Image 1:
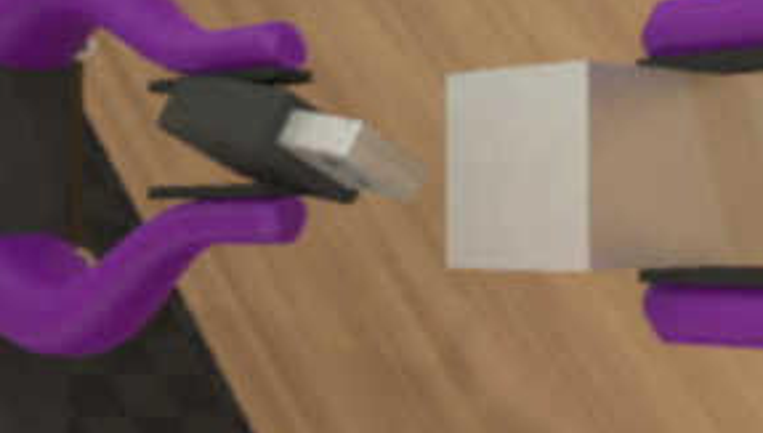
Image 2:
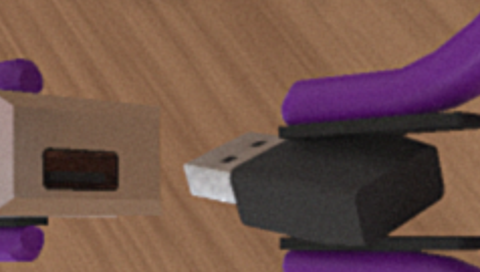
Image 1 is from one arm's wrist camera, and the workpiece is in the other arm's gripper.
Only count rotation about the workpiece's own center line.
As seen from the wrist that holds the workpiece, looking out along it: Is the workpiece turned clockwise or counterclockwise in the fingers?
Counterclockwise
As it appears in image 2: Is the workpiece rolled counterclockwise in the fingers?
Yes
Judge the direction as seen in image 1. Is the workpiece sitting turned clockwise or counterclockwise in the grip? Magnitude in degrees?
Clockwise, 25°
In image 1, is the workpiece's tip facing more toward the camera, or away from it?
Toward
